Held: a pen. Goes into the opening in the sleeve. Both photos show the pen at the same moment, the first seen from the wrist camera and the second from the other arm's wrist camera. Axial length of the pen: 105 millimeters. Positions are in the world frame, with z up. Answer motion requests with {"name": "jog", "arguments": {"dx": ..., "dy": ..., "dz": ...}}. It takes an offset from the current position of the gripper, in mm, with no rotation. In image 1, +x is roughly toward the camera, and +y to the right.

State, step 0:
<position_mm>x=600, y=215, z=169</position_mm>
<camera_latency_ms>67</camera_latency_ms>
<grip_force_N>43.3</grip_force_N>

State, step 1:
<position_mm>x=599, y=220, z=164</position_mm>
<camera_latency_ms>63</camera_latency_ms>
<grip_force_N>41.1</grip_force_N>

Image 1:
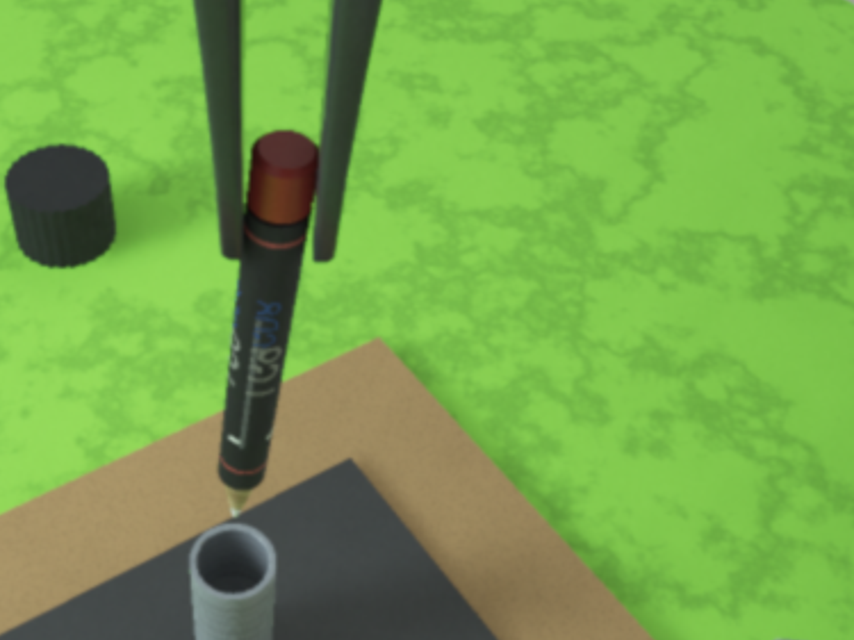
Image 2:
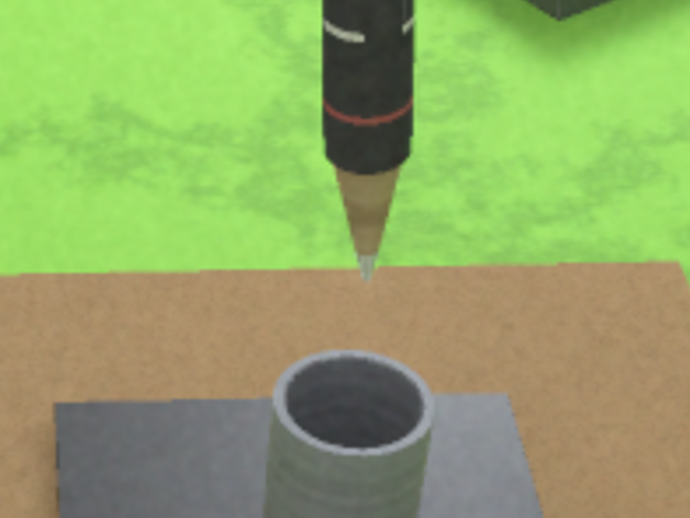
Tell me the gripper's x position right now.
599 mm
